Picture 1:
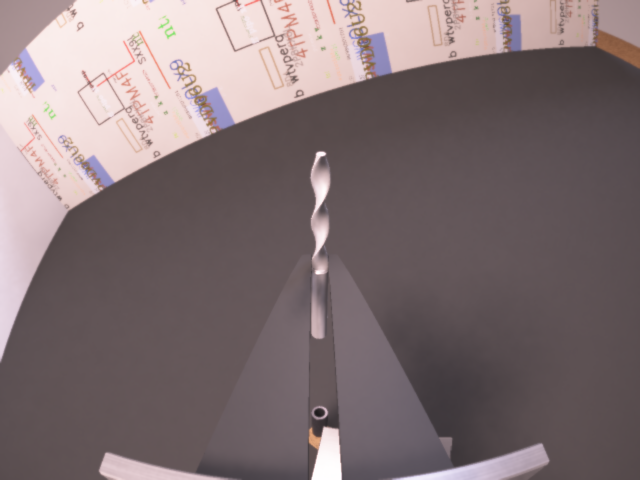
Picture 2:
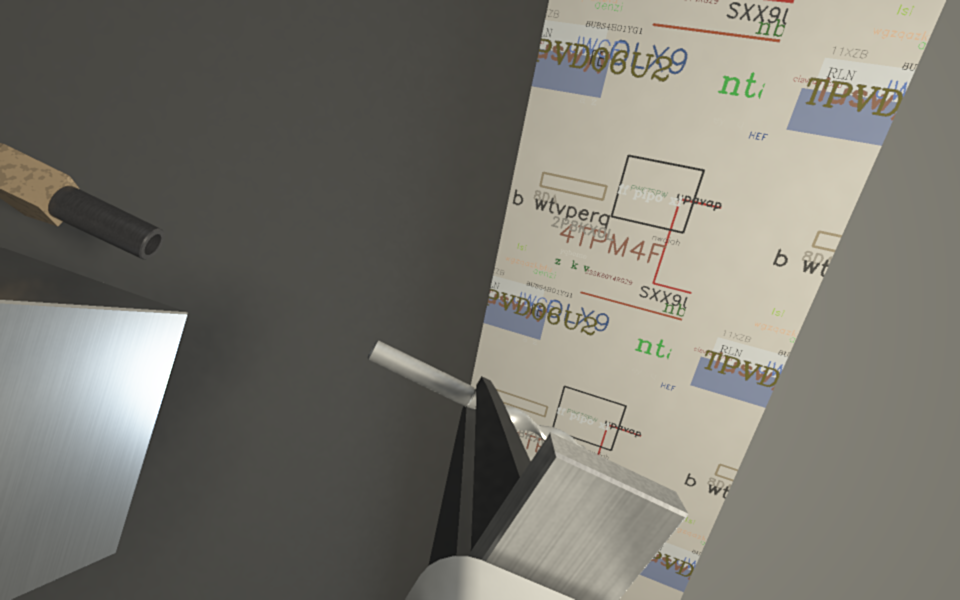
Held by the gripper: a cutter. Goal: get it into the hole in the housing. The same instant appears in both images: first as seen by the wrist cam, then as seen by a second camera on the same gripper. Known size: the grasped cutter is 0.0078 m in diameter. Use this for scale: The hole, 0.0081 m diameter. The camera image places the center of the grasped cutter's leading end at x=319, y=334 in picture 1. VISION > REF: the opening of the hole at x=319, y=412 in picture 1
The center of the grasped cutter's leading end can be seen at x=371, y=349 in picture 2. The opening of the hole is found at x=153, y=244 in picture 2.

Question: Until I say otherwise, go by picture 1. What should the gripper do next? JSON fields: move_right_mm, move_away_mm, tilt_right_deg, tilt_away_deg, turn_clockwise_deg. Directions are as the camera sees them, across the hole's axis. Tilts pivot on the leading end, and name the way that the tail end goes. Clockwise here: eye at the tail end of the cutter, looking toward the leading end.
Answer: {"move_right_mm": 0.0, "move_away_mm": -0.1, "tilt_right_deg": -1, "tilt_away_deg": -1, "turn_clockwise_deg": 0}
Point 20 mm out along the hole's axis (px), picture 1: x=319, y=397
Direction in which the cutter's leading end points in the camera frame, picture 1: [-0.01, 0.89, 0.46]
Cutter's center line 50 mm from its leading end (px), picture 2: x=491, y=407
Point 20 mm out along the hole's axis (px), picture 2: x=210, y=272
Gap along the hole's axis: 81 mm
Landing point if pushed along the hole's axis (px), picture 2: x=153, y=244
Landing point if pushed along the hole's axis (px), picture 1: x=319, y=412
